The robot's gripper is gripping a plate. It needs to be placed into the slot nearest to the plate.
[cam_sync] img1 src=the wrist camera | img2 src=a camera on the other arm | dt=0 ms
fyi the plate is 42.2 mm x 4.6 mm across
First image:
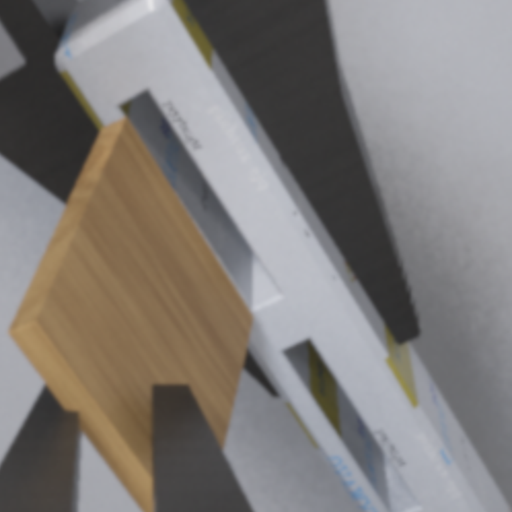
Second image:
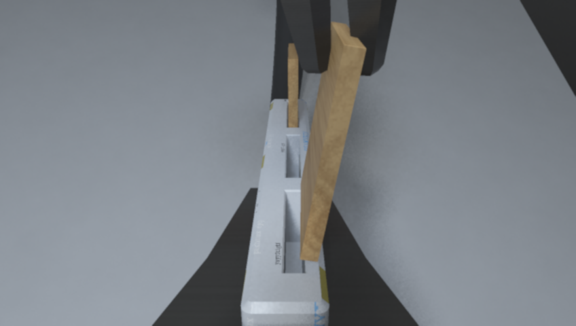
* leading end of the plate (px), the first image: (181, 224)
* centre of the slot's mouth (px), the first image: (202, 205)
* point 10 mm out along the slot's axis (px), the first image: (200, 234)
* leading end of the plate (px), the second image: (307, 217)
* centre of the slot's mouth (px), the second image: (294, 225)
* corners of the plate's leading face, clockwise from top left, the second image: (300, 183), (313, 185), (317, 262), (299, 259)
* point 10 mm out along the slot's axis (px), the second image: (294, 195)
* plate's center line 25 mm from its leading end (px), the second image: (323, 139)
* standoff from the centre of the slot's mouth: 2.5 mm
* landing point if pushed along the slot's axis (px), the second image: (307, 224)
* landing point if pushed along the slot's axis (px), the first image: (182, 217)

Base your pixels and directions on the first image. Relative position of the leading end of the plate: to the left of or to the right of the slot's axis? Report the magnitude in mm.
left, 3.1 mm

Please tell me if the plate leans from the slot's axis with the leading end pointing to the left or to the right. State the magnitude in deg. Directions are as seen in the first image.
right, 7°

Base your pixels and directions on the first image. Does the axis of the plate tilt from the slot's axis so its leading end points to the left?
no

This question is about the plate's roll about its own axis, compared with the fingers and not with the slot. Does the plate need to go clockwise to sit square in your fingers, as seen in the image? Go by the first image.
Yes

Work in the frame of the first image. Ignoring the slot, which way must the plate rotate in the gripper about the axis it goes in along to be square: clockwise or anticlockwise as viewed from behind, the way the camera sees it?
clockwise

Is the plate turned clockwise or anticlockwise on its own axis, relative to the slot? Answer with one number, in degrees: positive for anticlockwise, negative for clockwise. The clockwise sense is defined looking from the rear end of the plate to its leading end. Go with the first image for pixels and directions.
-1

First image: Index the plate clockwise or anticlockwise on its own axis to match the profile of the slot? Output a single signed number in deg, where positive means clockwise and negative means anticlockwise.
-1

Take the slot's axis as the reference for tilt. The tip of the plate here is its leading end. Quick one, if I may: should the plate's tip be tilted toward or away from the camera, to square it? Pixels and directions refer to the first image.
Away

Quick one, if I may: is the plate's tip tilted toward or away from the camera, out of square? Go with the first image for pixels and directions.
Toward

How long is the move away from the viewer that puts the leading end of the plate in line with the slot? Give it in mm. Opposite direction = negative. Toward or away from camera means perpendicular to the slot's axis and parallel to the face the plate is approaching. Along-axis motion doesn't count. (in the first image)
-2.6

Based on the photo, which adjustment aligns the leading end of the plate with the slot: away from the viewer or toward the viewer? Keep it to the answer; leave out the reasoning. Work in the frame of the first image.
toward
